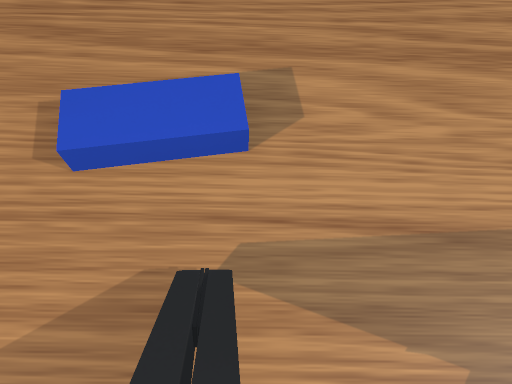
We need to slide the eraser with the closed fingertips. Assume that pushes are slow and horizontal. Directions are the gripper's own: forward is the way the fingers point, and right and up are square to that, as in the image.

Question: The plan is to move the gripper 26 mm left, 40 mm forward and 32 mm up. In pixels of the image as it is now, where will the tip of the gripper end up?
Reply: (131, 122)

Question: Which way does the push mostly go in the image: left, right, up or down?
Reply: up

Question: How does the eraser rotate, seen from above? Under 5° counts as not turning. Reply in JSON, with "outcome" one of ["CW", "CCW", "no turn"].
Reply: {"outcome": "CW"}

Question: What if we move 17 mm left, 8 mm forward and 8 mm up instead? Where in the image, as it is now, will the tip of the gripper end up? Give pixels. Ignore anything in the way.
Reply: (145, 237)
